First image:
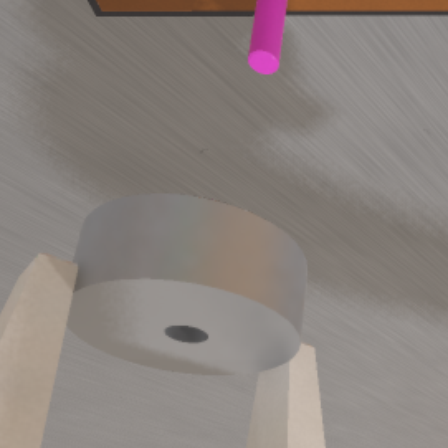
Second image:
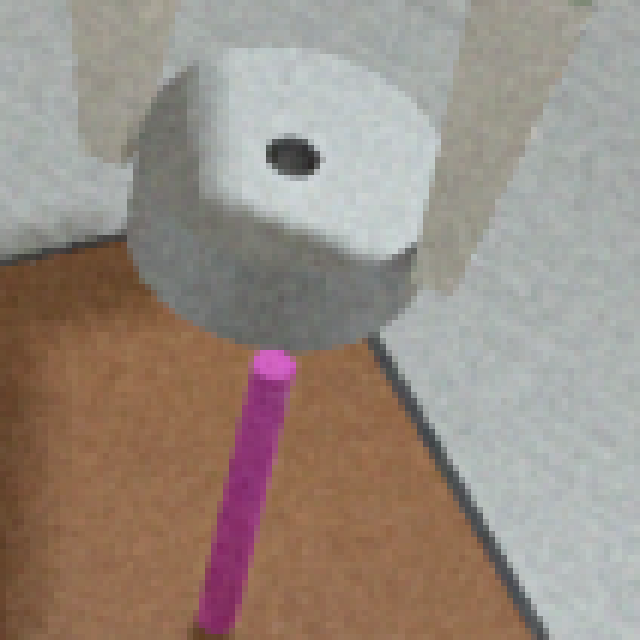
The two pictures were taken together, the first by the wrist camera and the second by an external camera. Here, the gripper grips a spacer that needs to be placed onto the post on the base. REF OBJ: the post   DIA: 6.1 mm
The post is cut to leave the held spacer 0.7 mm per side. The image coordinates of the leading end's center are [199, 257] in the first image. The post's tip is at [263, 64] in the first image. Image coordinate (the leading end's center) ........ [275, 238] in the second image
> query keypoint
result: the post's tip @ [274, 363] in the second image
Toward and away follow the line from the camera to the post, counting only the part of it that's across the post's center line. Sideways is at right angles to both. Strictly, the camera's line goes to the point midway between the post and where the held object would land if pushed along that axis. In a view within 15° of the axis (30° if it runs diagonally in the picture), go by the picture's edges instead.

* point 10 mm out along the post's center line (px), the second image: [284, 317]
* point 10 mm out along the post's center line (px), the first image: [257, 102]
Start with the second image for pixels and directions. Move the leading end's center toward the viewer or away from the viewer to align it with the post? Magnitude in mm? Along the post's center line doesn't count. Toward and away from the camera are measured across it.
away, 13 mm
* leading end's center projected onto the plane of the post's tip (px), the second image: [234, 425]
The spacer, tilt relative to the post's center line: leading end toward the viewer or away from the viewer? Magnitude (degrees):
0°
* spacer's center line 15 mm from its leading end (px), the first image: [187, 328]
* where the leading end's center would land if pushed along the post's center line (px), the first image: [226, 96]
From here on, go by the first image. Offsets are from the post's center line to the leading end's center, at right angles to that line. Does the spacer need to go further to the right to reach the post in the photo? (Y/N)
Y
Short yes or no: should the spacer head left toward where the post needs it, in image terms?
No
